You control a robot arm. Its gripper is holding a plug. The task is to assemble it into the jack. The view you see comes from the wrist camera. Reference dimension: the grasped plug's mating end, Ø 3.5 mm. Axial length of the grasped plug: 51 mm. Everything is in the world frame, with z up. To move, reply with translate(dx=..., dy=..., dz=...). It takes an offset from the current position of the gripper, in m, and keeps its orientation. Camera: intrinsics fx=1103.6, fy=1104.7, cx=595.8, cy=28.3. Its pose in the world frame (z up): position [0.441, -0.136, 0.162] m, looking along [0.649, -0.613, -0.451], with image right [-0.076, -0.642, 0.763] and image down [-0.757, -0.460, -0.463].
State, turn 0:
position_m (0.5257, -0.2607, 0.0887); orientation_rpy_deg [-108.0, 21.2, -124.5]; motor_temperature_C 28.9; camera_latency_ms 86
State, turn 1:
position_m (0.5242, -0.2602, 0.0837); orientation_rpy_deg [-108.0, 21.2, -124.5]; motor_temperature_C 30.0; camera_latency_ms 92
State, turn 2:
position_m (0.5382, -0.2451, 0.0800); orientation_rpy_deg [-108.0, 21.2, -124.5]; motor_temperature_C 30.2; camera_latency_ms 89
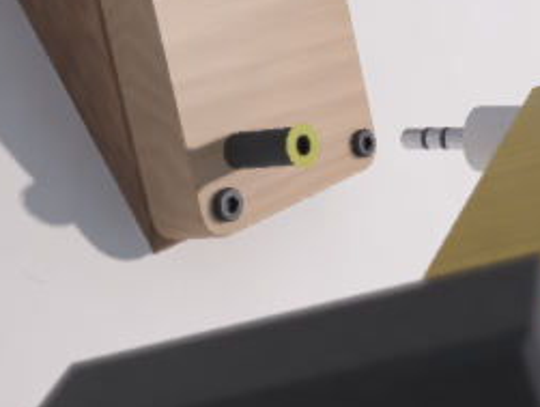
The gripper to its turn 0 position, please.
translate(dx=-0.0125, dy=-0.0156, dz=0.0087)
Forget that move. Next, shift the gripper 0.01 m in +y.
translate(dx=0.0000, dy=0.0100, dz=0.0000)
